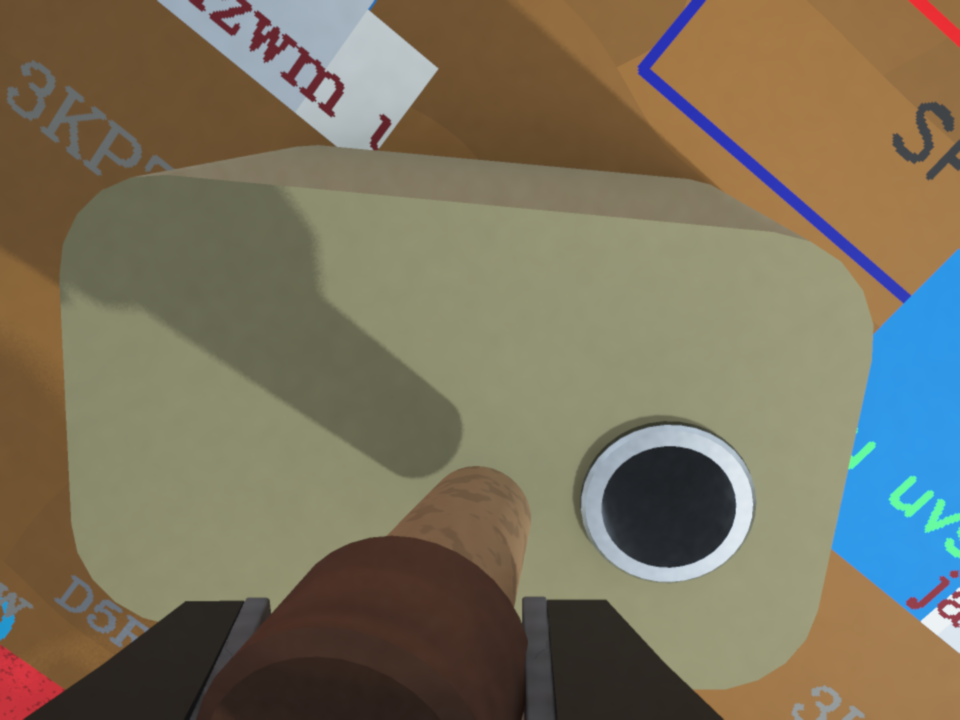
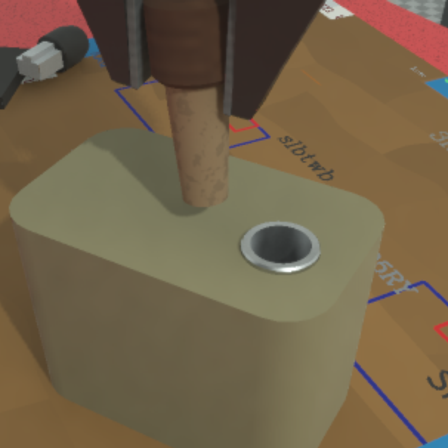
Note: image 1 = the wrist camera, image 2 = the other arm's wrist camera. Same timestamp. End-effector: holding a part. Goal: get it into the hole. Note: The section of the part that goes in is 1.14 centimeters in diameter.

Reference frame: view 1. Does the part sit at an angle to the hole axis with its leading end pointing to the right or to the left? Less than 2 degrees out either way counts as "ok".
right
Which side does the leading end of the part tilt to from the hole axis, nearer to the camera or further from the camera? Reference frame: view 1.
further
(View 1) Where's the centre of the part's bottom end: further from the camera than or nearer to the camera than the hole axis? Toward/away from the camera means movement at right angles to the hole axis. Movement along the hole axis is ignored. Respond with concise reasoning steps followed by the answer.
View 1: leading end at [479, 515], hole at [668, 508]
View 2: leading end at [205, 196], hole at [280, 244]
Let g be the gap along the axis, d the offset away from view 1's camera, and s the offset to the right in view 1
s ≈ -17.0 mm
In view 1 it looks -3.0 mm out along the axis: 0.44 g + 0.88 d + 0.2 s = -3.0
In view 2 it looks 8.2 mm out along the axis: 0.8 g - 0.58 d - 0.14 s = 8.2
Solving: g = 5.6 mm, d = -2.3 mm
Answer: nearer
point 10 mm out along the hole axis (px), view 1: [682, 560]
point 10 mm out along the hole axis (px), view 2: [284, 200]
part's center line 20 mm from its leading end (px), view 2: [197, 94]
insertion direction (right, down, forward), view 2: [-0.02, 0.65, 0.76]
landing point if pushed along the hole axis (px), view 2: [205, 219]
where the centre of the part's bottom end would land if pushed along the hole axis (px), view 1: [484, 489]
